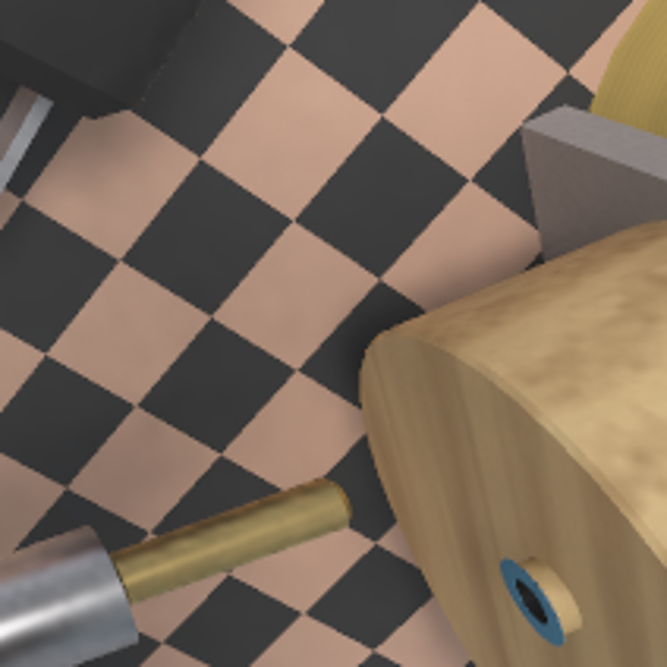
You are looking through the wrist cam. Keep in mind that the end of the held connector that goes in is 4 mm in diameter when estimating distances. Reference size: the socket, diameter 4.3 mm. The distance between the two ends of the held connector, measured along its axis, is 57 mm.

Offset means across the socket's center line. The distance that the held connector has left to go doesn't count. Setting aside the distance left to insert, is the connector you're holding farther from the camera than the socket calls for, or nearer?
Nearer

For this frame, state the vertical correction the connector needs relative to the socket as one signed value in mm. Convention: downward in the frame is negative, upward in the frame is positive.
-12 mm

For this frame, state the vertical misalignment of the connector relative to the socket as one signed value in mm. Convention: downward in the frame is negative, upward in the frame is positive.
+12 mm

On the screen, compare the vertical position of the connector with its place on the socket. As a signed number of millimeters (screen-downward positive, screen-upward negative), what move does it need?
+12 mm

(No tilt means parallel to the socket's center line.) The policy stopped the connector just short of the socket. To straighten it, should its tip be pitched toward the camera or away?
Its tip should be pitched toward the camera.

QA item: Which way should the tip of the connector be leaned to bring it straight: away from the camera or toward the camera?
The tip should be leaned 8° toward the camera.
